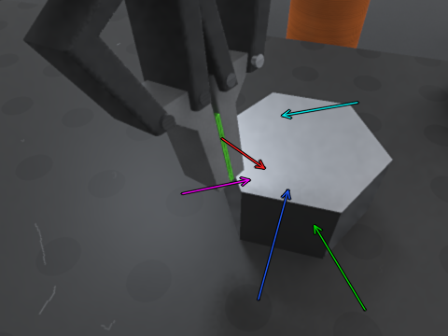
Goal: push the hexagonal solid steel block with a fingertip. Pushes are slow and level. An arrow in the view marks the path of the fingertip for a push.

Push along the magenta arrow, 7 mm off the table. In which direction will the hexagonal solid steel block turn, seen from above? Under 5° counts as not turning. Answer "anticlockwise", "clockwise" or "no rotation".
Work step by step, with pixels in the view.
The push goes from (182, 193) to (248, 180).
In the view, it goes mostly right.
The center of mass is at (296, 170). Projected to the push's height, it's at (293, 186).
The push's line passes above the center of mass.
Pushing right, above the center of mass, turns it clockwise.
Answer: clockwise
